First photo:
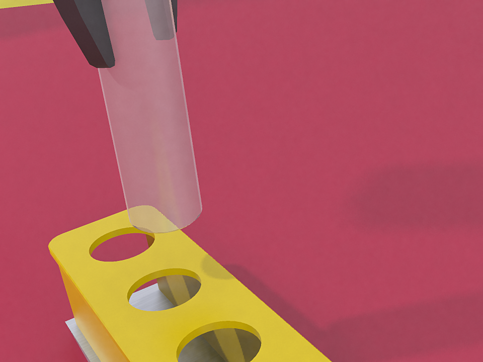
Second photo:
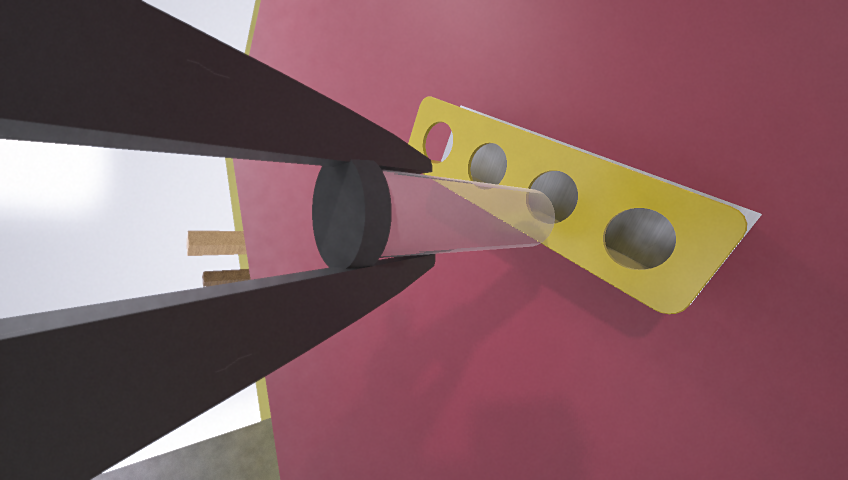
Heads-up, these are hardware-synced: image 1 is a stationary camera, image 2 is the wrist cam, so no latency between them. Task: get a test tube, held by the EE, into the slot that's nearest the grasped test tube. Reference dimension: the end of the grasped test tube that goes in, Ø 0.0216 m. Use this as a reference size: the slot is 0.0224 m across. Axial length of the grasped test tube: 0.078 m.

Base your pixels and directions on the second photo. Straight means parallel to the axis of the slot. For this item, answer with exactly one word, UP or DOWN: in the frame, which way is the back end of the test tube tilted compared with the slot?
UP
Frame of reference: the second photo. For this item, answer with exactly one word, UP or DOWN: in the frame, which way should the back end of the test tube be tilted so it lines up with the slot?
DOWN
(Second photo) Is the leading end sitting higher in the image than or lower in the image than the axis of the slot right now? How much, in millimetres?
Lower, 8.3 mm
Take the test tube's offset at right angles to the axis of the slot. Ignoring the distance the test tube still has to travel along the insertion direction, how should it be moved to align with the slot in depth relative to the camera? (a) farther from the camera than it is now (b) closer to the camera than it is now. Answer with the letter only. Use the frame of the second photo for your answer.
a
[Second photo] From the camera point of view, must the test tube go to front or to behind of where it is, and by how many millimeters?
To behind, 1.1 mm
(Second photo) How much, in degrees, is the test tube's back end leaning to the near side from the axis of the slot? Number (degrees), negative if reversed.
-5.1
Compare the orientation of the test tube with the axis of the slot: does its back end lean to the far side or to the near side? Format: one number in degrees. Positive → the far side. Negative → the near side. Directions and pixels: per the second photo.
5.1
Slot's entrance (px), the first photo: [164, 288]
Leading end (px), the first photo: [166, 214]
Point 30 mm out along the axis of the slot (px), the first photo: [142, 199]
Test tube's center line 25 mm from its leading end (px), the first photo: [152, 139]
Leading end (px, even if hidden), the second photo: [529, 218]
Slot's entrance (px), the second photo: [550, 197]
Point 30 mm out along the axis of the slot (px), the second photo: [514, 195]
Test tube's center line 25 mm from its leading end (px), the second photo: [487, 216]
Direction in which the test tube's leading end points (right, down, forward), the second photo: [0.76, -0.03, 0.65]
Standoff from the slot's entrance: 20.5 mm
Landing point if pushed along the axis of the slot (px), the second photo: [551, 217]
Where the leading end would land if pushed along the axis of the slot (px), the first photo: [179, 273]
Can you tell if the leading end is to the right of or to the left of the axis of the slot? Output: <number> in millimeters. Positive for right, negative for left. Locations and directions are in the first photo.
5.4
